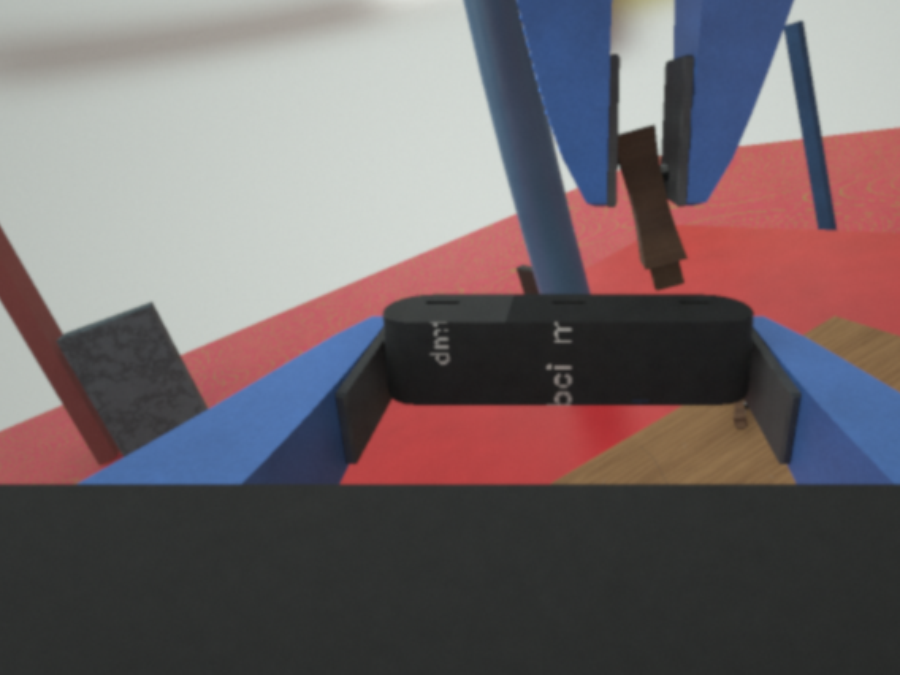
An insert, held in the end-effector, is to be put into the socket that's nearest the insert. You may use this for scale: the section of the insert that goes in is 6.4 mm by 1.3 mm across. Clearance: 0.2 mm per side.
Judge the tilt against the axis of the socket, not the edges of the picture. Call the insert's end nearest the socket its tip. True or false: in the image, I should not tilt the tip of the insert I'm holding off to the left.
False
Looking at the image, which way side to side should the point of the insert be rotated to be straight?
Left
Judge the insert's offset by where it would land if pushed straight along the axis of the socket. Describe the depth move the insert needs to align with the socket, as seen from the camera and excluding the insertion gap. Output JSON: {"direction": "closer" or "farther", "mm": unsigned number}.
{"direction": "closer", "mm": 6}
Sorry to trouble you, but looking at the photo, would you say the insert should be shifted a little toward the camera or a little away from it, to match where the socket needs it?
toward
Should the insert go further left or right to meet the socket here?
right
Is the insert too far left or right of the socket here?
left
